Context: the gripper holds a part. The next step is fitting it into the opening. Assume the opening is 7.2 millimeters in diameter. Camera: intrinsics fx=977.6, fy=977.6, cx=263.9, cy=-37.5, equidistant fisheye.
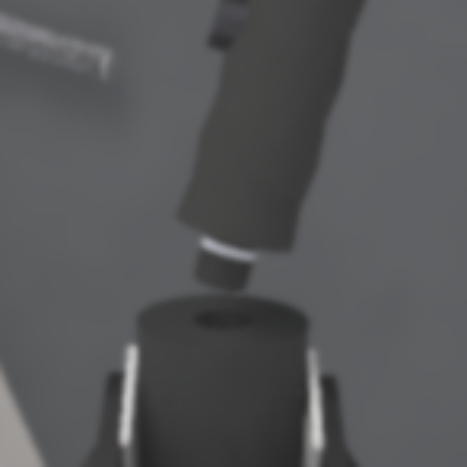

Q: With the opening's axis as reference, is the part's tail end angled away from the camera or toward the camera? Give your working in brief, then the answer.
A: If it were straight, the part would be seen about 73° from end-on
It's seen about 78° from end-on
Its tail end leans 78 - 73 = 5° away from the camera, so its leading end points toward the camera
So: away
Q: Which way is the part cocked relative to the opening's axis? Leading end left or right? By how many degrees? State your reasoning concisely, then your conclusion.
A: Leading end at (218, 283)
30 mm back along its center line: (292, 36)
If it were straight, that would be at (223, 25)
The difference has a component of 70.5 px right
At about 8.82 px/mm, that's 70.5 / 8.82 = 8.0 mm
Its tail end leans asin(8.0 / 30) = 15° that way, so its leading end points left
So: left, 15°
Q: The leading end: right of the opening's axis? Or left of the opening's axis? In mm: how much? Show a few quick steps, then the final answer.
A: Leading end at (218, 283), opening at (223, 319)
Gap along the axis ≈ 5.4 mm
Pushed straight in, it lands at (218, 327)
Its miss has a component of 4.9 px left
Scale that way ≈ 8.5 px/mm
Offset = 4.9 / 8.5 = 0.6 mm
So: left, 0.6 mm
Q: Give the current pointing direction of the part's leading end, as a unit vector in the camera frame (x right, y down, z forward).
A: [-0.28, 0.95, -0.11]
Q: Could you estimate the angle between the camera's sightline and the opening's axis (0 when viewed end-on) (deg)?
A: 71°
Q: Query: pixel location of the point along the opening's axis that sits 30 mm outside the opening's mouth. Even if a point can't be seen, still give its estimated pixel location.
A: (227, 71)
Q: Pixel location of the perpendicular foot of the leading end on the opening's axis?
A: (223, 277)
